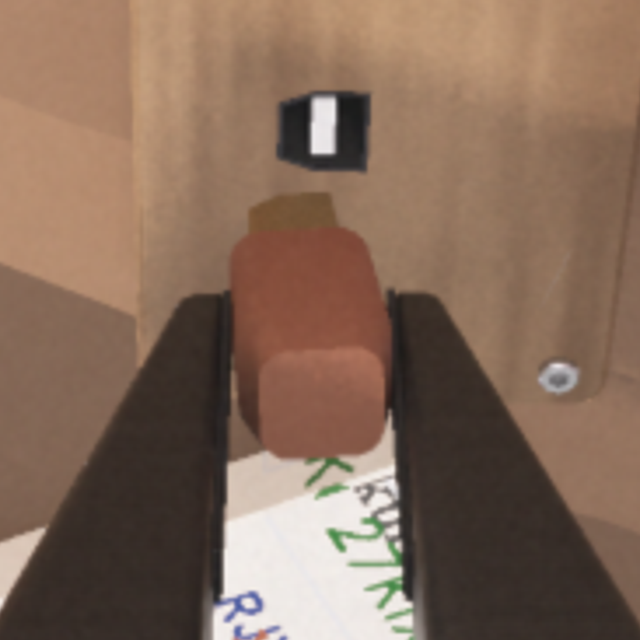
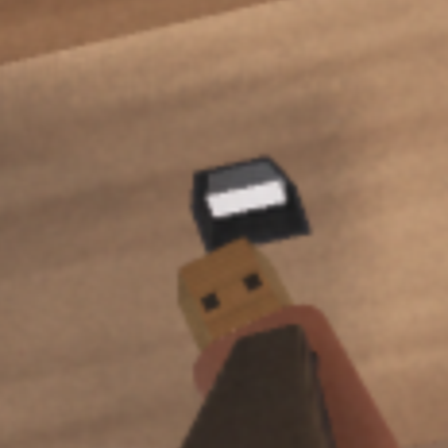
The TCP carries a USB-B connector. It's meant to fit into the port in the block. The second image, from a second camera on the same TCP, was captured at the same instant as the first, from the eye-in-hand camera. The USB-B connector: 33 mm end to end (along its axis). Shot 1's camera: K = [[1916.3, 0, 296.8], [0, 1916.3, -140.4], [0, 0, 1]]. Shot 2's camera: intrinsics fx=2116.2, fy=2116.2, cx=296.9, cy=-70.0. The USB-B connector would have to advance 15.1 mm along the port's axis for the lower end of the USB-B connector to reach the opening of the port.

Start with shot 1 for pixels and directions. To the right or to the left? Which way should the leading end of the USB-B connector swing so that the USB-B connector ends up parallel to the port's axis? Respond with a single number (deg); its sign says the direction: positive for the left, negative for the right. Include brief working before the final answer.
Leading end at (289, 235)
30 mm back along its center line: (318, 384)
If it were straight, that would be at (288, 497)
The difference has a component of 30.6 px to the right
At about 13.43 px/mm, that's 30.6 / 13.43 = 2.3 mm
Its rear end leans asin(2.3 / 30) = 4° that way, so its leading end points to the left
Answer: -4
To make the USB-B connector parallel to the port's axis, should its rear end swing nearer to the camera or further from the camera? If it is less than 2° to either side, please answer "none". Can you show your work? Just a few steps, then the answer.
Leading end at (289, 235)
30 mm back along its center line: (318, 384)
If it were straight, that would be at (288, 497)
The difference has a component of 95.2 px nearer to the camera
At about 9.76 px/mm, that's 95.2 / 9.76 = 9.8 mm
Its rear end leans asin(9.8 / 30) = 19° that way, so its leading end points further from the camera
Answer: further
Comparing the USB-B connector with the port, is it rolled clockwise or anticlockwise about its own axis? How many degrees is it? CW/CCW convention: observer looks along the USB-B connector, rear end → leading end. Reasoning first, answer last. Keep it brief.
Across its leading end, its midline runs from (248, 237) to (330, 233)
Matched to the port, that would run from (248, 236) to (330, 235)
So it's rolled about 2° anticlockwise
Answer: 2° anticlockwise
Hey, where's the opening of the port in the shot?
(323, 131)
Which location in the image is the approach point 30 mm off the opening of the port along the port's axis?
(328, 354)
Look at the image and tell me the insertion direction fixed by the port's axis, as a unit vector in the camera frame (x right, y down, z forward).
[0.00, -0.49, 0.87]
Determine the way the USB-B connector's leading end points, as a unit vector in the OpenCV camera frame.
[-0.07, -0.17, 0.98]
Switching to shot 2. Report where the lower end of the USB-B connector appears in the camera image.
(224, 284)
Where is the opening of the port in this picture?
(245, 204)
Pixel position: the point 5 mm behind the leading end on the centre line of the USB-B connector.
(243, 320)
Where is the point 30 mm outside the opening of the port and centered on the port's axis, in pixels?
(229, 443)
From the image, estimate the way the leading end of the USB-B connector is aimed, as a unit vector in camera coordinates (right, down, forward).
[-0.32, -0.42, 0.85]
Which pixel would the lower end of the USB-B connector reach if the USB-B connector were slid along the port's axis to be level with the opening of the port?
(233, 174)
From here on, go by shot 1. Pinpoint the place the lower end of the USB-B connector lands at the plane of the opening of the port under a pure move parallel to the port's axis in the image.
(289, 132)
